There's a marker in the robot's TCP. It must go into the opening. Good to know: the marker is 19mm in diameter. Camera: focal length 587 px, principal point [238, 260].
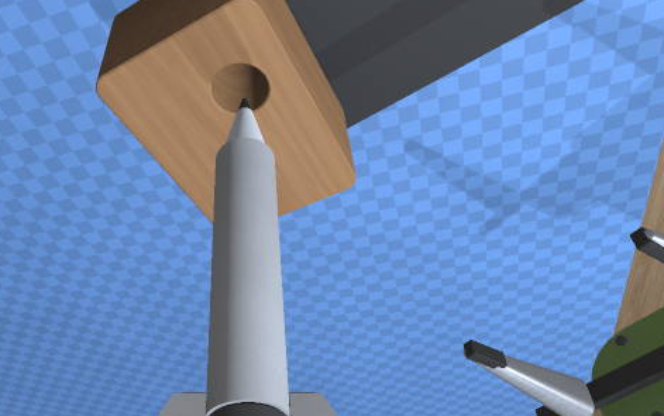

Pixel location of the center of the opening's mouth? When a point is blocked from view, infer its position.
[239, 90]

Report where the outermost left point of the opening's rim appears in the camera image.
[211, 90]

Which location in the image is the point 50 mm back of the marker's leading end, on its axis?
[245, 197]

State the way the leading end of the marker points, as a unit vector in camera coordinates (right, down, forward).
[0.00, -0.76, 0.65]

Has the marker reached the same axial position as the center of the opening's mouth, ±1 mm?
no

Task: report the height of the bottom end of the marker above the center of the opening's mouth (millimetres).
3.5 mm

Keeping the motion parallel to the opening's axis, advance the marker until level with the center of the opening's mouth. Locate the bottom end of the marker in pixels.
[244, 94]

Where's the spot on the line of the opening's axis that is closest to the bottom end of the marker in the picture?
[239, 96]

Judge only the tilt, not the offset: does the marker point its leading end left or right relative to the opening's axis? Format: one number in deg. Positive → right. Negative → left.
0

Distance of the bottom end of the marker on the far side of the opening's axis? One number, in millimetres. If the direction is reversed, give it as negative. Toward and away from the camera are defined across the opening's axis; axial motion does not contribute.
1.7
